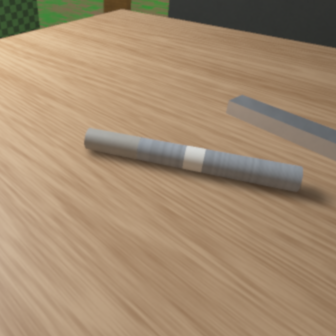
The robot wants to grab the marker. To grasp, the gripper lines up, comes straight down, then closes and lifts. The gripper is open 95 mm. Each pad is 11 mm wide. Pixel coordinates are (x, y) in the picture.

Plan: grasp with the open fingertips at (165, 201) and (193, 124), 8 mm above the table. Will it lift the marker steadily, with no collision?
Yes
